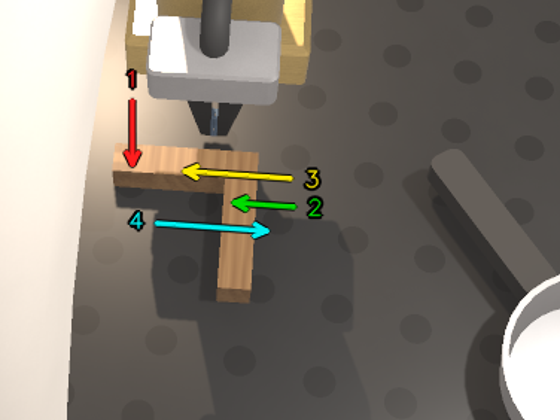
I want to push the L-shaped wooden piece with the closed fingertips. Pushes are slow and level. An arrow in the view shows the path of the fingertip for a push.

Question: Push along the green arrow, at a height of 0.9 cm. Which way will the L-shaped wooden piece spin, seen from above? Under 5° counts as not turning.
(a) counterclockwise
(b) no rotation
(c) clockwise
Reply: b
